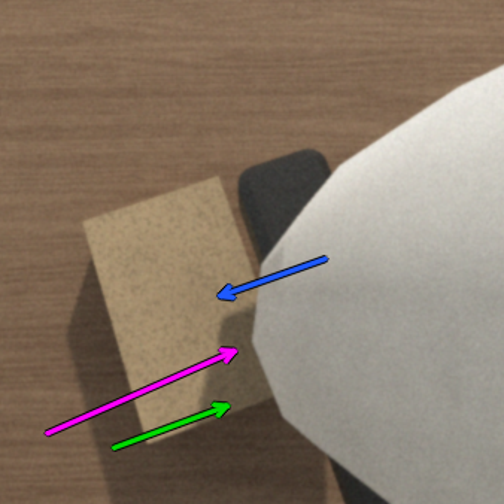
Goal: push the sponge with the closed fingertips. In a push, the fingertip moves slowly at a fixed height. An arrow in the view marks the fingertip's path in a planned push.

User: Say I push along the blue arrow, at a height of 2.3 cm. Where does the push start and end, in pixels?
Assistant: From (325, 258) to (220, 296)

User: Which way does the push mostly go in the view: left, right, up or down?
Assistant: left

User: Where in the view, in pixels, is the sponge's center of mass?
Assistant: (188, 305)

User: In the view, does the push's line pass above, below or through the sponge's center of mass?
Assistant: Through it

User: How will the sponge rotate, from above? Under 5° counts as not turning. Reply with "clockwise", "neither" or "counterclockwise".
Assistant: neither
